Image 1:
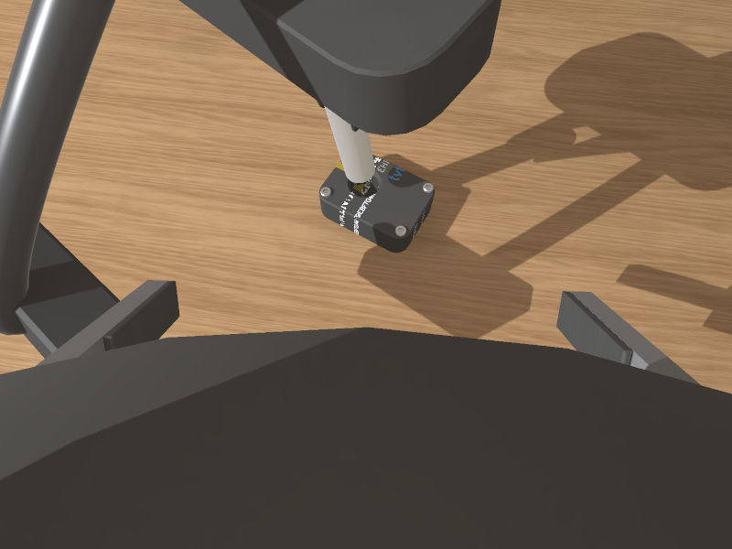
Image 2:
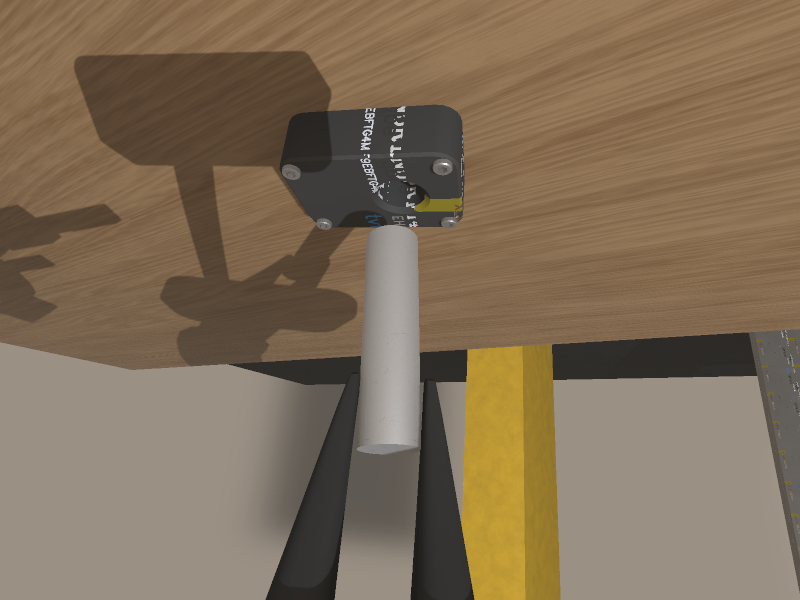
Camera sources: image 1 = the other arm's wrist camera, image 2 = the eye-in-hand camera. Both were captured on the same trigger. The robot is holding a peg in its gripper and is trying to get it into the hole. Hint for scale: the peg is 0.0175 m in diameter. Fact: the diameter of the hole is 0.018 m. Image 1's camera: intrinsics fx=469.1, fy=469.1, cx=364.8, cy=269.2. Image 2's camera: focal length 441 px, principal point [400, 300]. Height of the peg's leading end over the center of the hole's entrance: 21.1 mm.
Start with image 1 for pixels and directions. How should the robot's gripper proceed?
Swing the peg's rear end 8° right and 3° to the far side, pivoting on its leading end. Move the peg 2.9 mm right and 5.6 mm to the far side. Then push it straight in.
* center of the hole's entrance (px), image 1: [364, 182]
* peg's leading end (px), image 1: [360, 169]
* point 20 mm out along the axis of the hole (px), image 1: [365, 163]
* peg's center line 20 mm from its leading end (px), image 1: [354, 149]
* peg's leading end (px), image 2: [392, 240]
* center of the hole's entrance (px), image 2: [401, 198]
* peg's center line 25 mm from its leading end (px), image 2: [391, 305]
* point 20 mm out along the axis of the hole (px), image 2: [396, 246]
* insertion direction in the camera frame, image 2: [0.08, -0.94, 0.34]
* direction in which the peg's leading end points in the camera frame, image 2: [0.00, -0.89, 0.46]
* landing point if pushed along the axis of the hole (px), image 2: [397, 188]
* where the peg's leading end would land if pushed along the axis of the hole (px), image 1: [359, 190]

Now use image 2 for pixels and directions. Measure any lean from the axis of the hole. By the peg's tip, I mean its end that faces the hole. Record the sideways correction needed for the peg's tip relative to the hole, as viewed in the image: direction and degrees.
Right, 4°

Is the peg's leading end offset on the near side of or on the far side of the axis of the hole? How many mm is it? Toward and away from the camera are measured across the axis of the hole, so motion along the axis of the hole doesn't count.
6.1 mm to the near side
